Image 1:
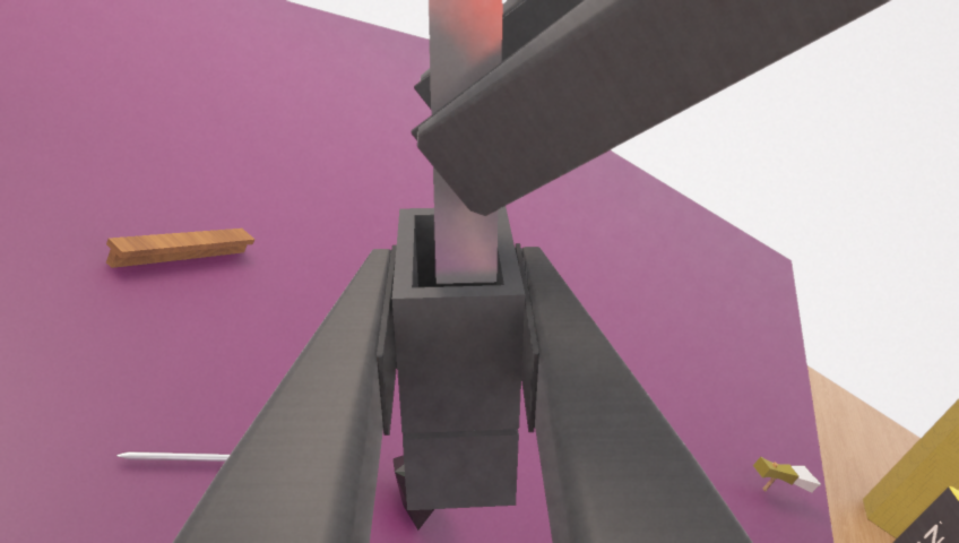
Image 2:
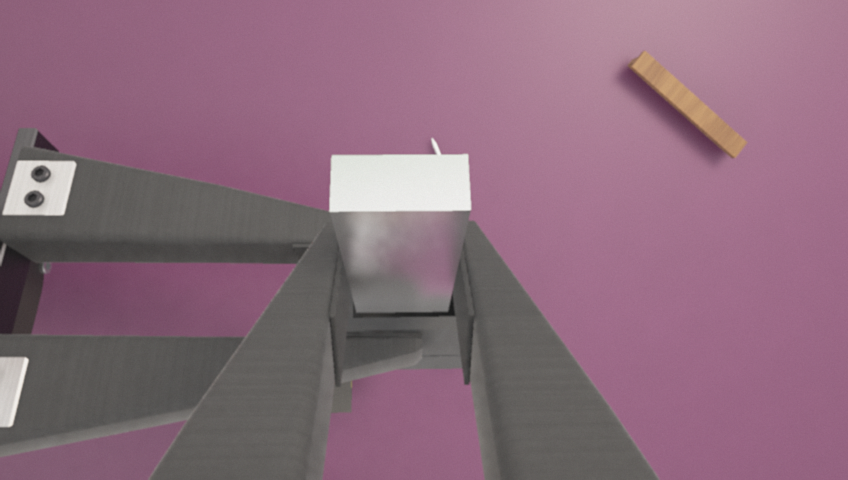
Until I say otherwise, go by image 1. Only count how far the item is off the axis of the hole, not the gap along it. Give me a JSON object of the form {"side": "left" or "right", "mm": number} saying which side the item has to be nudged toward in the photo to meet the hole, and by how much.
{"side": "left", "mm": 1.6}

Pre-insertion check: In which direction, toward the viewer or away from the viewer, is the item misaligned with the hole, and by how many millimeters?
Toward the viewer, 1.9 mm

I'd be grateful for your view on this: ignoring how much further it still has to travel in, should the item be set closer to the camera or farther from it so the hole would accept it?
farther

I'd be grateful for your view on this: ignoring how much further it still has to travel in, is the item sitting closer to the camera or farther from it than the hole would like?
closer
